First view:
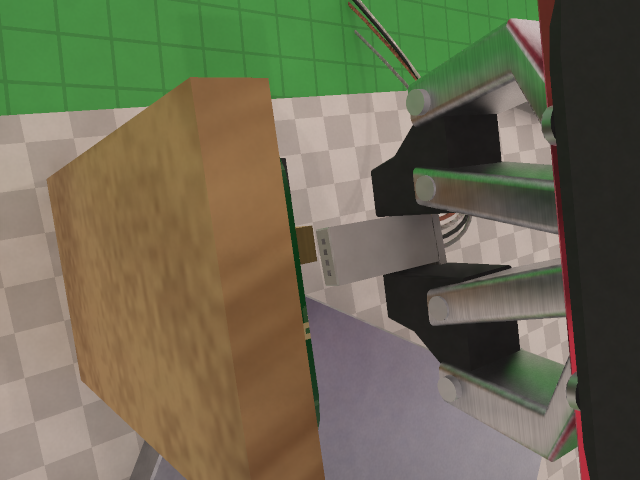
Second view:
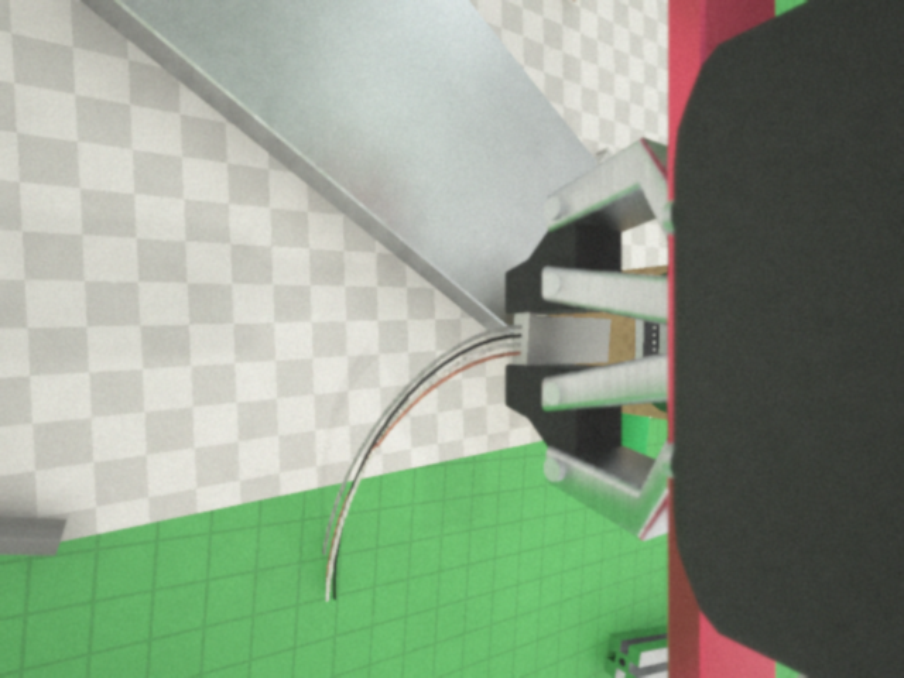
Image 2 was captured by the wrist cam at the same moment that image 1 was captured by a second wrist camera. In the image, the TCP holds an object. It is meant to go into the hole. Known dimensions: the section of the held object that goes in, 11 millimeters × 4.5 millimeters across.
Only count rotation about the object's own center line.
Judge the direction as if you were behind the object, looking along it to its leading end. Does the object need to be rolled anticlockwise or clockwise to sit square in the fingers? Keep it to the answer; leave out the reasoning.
Anticlockwise
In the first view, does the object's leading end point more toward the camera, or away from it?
Toward
